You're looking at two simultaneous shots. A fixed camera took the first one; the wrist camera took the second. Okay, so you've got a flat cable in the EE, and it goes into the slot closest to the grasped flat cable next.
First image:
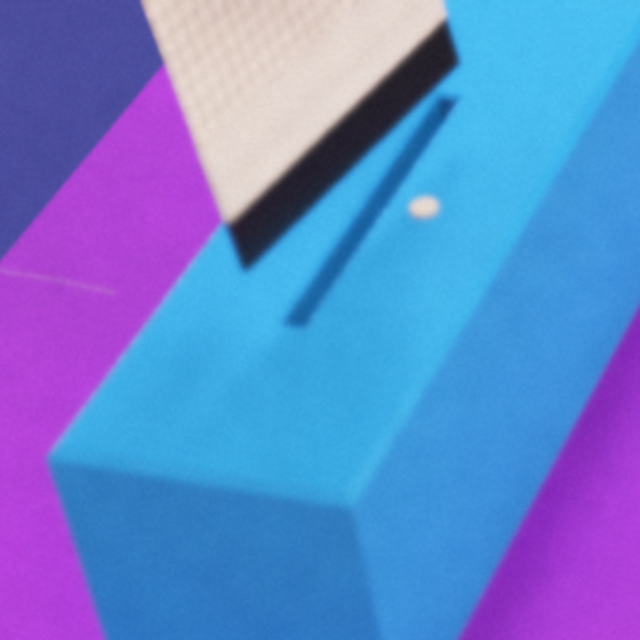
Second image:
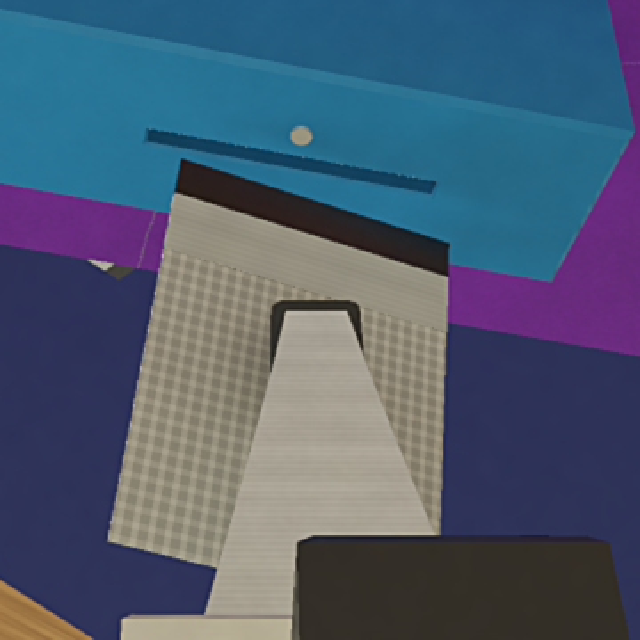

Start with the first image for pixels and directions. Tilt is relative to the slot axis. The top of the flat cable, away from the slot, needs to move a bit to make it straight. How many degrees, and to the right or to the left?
6° to the right

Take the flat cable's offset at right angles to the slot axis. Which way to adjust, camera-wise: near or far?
Far.

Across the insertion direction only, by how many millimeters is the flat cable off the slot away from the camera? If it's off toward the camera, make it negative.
-2.5 mm

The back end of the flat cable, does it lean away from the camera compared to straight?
Yes

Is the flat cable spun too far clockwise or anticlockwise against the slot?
clockwise

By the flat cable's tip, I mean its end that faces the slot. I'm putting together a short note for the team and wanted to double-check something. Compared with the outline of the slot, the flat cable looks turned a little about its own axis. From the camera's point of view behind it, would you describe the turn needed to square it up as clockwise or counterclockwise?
Counterclockwise

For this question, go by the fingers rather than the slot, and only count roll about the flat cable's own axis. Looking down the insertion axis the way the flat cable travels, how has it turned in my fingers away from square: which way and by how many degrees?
Clockwise, 20 degrees

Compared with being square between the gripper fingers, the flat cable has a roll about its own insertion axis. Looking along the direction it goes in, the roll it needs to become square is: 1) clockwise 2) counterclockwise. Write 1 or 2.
2

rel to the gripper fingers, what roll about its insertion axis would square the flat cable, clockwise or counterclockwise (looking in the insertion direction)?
counterclockwise

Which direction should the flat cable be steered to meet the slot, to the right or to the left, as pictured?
It should be steered to the right.

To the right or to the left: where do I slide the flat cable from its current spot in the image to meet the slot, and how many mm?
To the right, 0.6 mm
